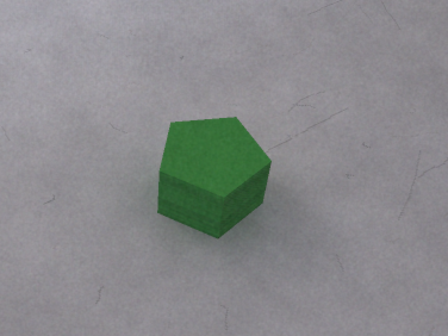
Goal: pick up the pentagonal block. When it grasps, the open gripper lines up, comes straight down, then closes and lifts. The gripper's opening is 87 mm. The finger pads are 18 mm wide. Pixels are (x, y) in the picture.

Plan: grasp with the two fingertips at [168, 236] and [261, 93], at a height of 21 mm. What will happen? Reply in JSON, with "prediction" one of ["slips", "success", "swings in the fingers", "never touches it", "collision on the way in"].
{"prediction": "success"}
